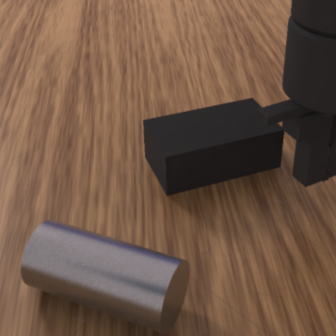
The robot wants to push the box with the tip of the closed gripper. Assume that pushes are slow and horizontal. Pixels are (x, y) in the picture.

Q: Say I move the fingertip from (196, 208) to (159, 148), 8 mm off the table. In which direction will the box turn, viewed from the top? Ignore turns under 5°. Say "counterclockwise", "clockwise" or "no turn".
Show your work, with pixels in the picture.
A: In the picture, it goes mostly up.
The center of mass is at (212, 143). Projected to the push's height, it's at (212, 153).
The push's line passes left of the center of mass.
Pushing up, left of the center of mass, turns it clockwise.
Answer: clockwise
